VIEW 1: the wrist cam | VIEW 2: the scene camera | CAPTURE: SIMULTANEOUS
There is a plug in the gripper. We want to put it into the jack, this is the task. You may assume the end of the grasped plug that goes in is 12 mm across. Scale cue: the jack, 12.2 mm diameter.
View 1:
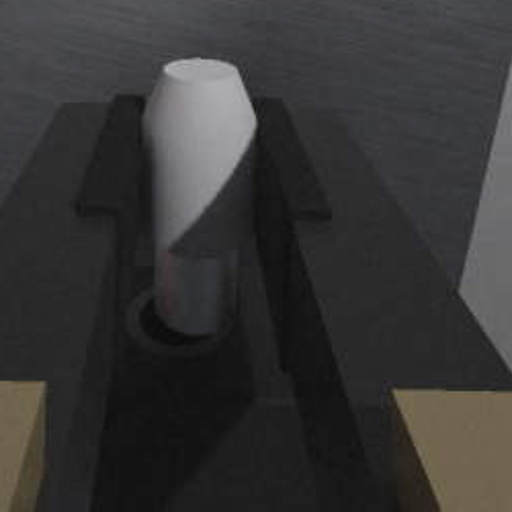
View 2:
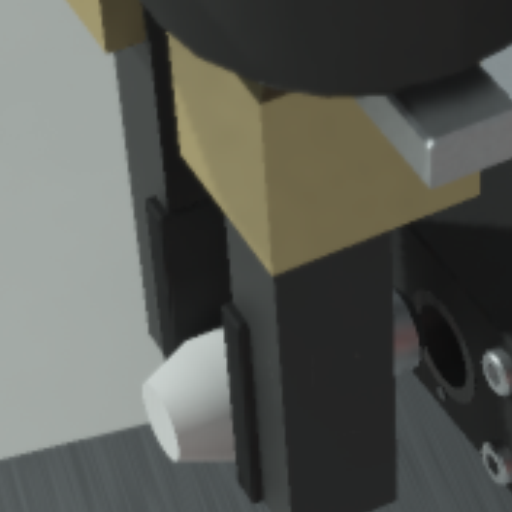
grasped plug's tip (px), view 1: (194, 315)
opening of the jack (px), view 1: (178, 316)
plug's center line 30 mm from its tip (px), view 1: (199, 113)
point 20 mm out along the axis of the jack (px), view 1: (178, 188)
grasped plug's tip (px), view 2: (410, 320)
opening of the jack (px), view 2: (442, 346)
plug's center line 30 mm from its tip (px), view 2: (205, 403)
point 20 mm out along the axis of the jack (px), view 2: (311, 404)
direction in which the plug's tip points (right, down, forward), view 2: [0.89, -0.36, 0.27]
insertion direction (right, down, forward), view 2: [0.88, -0.38, 0.27]
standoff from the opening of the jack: 3.5 mm
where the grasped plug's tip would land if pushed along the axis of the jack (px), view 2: (433, 310)
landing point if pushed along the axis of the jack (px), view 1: (194, 339)
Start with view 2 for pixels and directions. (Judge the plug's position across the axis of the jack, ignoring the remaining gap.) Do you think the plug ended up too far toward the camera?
Yes
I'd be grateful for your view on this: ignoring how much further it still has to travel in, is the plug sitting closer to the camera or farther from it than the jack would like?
closer
